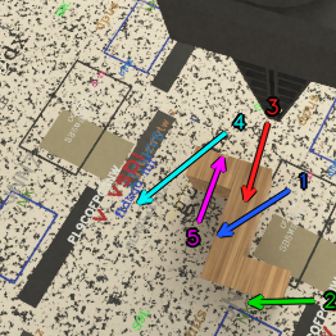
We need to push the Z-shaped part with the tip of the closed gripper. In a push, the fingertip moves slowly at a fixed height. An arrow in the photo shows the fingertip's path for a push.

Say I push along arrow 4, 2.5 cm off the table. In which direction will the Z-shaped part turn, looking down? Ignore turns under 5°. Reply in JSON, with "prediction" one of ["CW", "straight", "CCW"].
{"prediction": "CCW"}
